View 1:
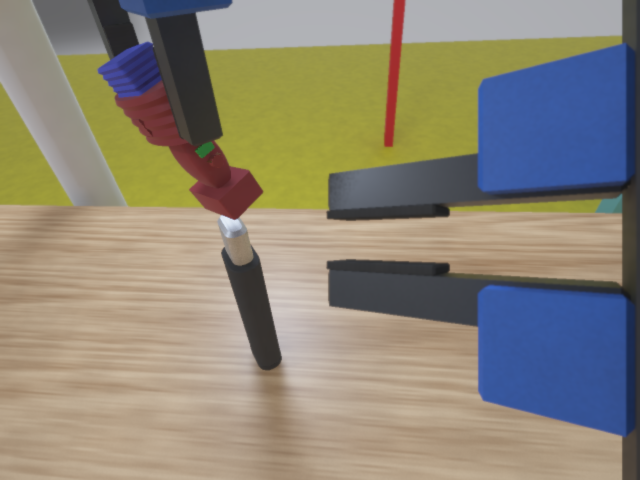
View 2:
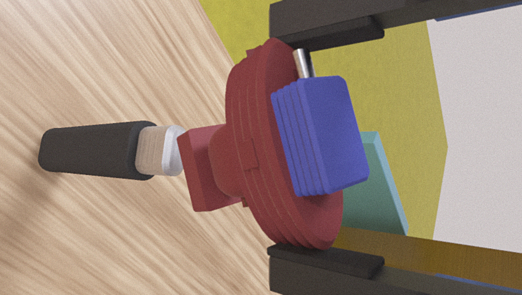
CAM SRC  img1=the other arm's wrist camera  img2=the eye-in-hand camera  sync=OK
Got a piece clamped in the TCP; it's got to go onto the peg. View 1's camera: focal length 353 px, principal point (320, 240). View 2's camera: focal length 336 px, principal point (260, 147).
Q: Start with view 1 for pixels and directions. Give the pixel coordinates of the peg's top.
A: (230, 221)
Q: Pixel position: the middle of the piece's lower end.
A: (233, 200)
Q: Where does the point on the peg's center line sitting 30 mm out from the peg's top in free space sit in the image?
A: (216, 167)
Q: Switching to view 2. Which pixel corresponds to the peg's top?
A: (178, 150)
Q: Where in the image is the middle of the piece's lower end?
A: (207, 169)
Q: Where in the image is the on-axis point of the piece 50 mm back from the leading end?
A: (290, 144)
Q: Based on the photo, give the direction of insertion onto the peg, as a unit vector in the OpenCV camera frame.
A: [-0.79, 0.00, 0.61]
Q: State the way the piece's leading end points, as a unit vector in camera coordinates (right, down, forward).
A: [-0.55, 0.18, 0.82]
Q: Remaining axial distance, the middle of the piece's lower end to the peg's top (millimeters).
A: 15.3 mm
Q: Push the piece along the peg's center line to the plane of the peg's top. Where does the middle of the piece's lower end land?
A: (180, 167)
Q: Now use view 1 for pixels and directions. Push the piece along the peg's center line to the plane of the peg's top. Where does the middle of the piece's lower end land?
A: (240, 227)
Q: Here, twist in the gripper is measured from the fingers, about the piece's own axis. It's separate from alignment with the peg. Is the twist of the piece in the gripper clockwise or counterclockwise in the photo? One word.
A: counterclockwise
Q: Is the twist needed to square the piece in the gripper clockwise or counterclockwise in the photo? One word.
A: clockwise
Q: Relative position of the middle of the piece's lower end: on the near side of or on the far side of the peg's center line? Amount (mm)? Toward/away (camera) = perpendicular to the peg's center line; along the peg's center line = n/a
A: near side, 5.9 mm
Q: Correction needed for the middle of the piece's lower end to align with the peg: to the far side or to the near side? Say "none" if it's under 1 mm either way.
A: far side
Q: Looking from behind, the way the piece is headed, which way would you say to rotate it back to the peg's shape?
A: Clockwise.
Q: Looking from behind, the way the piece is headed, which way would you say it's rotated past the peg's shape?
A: Counterclockwise.
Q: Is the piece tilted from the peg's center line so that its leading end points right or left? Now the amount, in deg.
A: right, 21°
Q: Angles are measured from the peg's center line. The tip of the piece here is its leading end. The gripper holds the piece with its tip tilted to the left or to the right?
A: The tip is tilted to the right.
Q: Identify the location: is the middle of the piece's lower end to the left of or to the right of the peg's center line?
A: right
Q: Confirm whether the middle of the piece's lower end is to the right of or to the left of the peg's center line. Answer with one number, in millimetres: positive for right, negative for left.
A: 3.6
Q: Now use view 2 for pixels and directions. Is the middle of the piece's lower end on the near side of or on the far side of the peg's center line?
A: far side
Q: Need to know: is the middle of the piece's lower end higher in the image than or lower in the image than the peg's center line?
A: lower
